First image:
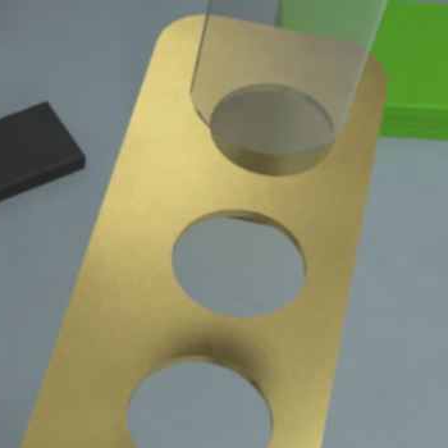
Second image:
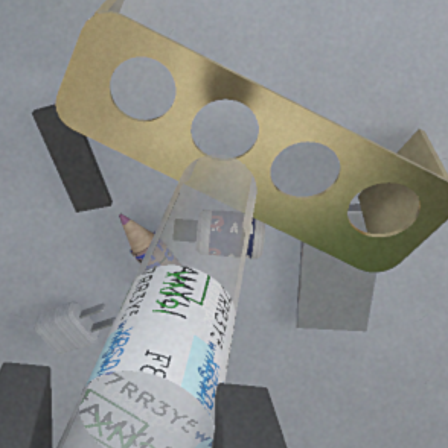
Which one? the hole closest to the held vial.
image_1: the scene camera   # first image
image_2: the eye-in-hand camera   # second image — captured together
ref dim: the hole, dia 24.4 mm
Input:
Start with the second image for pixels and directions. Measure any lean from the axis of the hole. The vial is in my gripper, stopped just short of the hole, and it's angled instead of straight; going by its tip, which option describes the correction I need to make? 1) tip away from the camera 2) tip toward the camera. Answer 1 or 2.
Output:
2

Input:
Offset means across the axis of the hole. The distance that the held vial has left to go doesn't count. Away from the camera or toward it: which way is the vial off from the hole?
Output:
away

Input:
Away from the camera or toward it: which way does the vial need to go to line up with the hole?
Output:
toward

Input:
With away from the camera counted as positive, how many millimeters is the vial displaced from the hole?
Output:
1 mm

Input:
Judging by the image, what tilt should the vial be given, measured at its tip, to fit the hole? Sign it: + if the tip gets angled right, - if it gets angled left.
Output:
-4°

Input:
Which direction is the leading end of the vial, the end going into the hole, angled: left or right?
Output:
right
